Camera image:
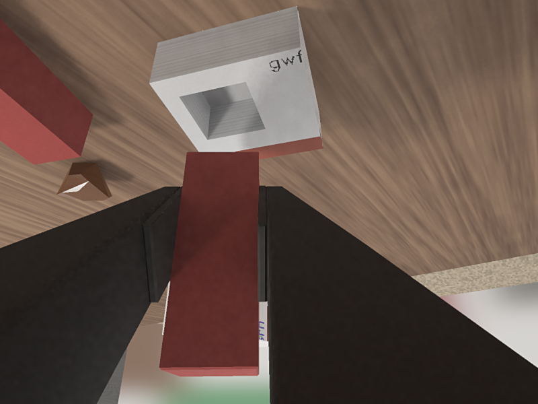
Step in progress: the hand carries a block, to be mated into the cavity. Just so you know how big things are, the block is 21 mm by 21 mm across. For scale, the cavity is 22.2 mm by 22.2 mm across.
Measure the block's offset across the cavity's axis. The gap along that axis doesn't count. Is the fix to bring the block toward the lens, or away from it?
Toward the lens, 4.3 mm.
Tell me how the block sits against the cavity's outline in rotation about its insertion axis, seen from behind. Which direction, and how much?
Clockwise, 16 degrees
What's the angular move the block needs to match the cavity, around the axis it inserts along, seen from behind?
16 degrees counterclockwise
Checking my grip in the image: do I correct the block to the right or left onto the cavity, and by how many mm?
Left, 1.6 mm
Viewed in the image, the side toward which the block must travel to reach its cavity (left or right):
Left
